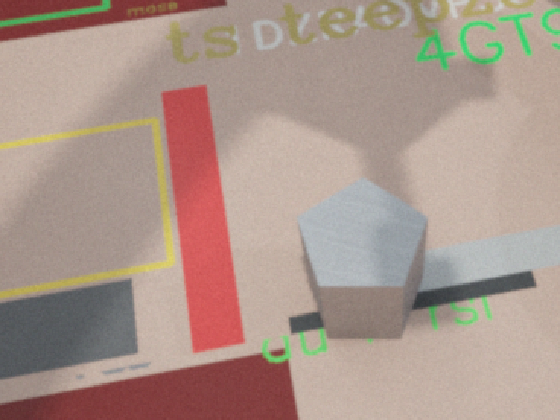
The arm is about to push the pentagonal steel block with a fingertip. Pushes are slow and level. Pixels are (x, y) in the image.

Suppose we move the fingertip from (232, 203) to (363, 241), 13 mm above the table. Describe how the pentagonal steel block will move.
It slides, and turns clockwise by about 30° (seen from above).
